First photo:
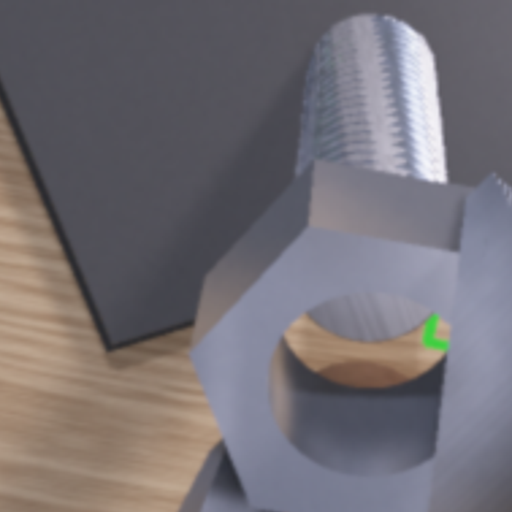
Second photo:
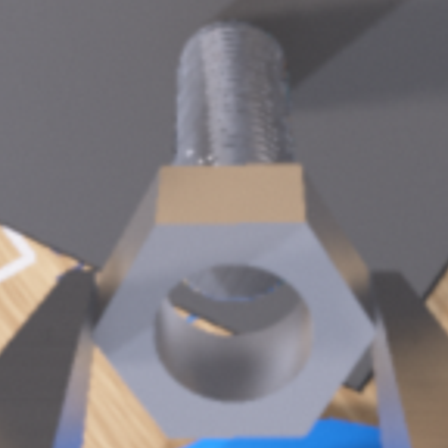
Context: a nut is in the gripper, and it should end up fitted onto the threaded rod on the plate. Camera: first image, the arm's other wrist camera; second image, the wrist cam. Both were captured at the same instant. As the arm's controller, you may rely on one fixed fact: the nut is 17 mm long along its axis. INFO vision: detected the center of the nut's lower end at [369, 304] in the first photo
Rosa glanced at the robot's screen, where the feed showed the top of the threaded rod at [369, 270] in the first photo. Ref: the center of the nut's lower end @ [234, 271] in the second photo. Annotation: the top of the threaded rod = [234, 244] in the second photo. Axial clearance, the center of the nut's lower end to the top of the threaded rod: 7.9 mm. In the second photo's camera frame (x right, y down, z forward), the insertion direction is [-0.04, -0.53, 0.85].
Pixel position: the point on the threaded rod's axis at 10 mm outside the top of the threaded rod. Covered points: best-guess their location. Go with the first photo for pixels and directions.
[369, 312]

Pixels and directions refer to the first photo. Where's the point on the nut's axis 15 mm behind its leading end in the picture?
[369, 375]

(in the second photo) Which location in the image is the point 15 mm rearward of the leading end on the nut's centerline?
[233, 327]

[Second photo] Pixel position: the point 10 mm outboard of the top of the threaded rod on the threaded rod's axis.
[234, 279]

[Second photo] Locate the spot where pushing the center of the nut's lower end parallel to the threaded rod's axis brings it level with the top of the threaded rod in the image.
[234, 244]

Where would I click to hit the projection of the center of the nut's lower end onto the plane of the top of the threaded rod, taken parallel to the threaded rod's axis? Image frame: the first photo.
[370, 271]

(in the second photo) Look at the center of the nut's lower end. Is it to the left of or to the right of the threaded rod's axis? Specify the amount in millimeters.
0.0 mm

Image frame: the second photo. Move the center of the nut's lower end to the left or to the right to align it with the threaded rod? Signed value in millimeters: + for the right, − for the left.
0.0

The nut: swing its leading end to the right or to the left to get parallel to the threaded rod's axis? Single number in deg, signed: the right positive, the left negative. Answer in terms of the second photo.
0
